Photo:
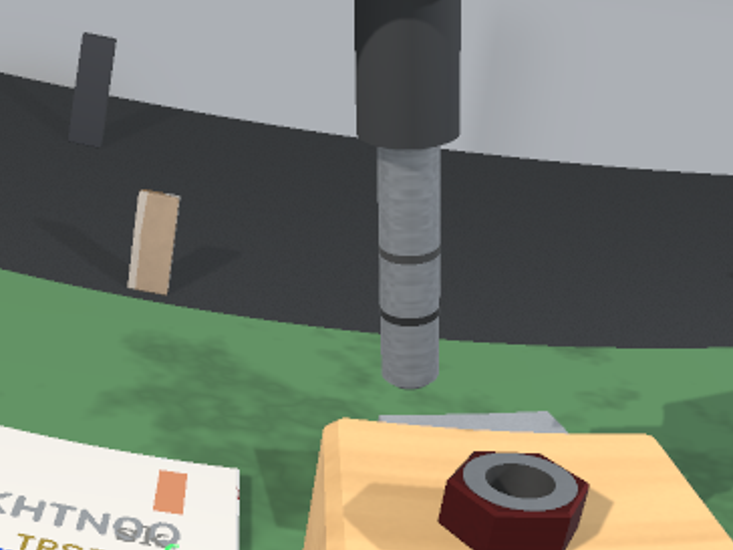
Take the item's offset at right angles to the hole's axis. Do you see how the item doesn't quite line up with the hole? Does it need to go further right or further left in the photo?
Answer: It needs to go further right.

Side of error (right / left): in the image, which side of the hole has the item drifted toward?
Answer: Left

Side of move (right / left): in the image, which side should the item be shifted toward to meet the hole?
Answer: Right

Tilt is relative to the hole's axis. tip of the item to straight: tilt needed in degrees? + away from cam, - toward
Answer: -10°

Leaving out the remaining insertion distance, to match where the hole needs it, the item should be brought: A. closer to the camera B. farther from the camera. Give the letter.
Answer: A

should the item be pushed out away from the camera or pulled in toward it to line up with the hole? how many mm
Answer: pulled in toward the camera, 13 mm

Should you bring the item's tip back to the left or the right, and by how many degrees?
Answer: The left, 8°

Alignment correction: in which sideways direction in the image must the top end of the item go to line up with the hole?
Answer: Right

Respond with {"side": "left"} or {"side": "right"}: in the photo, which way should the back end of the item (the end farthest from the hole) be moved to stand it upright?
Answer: {"side": "right"}
